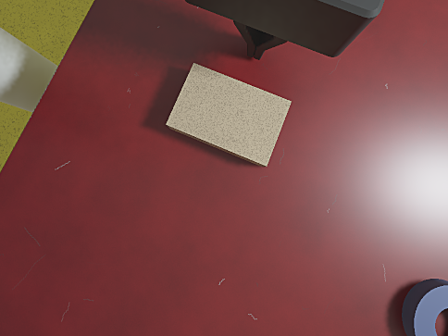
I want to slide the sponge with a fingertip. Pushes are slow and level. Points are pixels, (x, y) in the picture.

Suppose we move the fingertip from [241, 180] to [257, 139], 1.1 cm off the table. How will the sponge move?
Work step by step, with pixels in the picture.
In the picture, it goes mostly up.
The center of mass is at [228, 115].
The push's line passes right of the center of mass.
Pushing up, right of the center of mass, turns it counterclockwise.
Answer: It slides, and turns counterclockwise by about 25° (seen from above).
